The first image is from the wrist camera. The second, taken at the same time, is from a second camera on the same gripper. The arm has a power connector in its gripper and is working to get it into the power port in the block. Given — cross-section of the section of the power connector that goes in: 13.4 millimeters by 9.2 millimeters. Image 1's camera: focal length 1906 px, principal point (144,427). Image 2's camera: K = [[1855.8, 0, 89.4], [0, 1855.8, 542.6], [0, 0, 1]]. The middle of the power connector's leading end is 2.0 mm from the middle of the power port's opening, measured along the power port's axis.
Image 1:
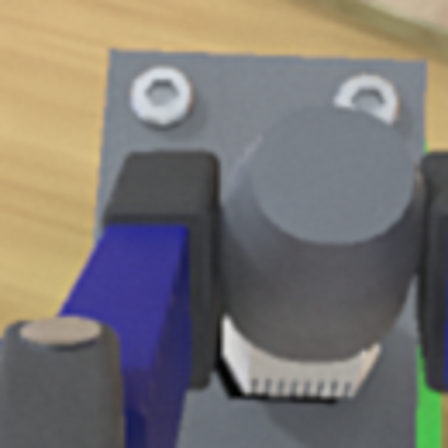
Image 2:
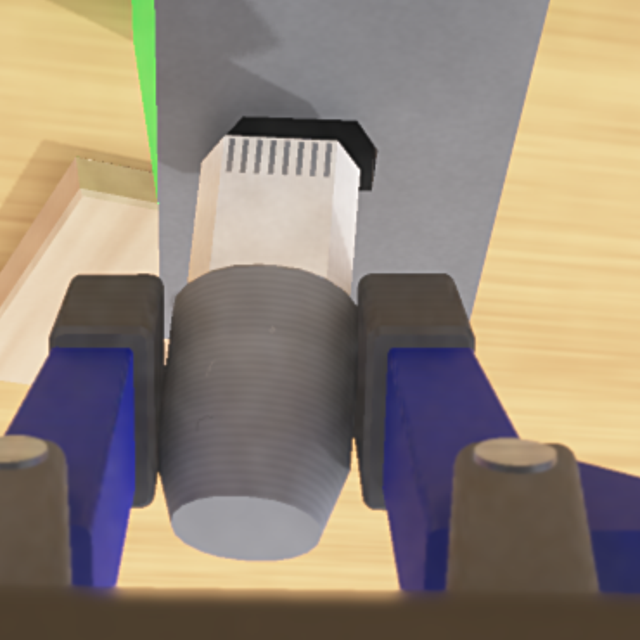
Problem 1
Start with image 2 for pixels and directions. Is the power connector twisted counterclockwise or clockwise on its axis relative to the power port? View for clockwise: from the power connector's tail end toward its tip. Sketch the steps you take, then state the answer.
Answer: Across its tip, its midline runs from (202,166) to (359,174)
Matched to the power port, that would run from (202,165) to (359,176)
So it's rolled about 2° counterclockwise
Answer: Counterclockwise

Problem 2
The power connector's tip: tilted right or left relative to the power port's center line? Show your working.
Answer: Tip at (280,170)
30 mm back along its center line: (250,477)
If it were straight, that would be at (266,477)
The difference has a component of 16.0 px left
At about 12.79 px/mm, that's 16.0 / 12.79 = 1.3 mm
Its tail end leans asin(1.3 / 30) = 2° that way, so its tip points right
Answer: Right
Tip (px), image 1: (299,347)
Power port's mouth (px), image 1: (284,352)
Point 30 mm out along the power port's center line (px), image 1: (291,210)
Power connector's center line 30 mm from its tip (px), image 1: (327,201)
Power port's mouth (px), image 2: (296,154)
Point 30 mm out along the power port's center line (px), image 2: (284,457)
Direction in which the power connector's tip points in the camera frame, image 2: [0.12, -0.89, 0.44]
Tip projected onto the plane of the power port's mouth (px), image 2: (281,152)
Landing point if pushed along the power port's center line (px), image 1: (299,354)
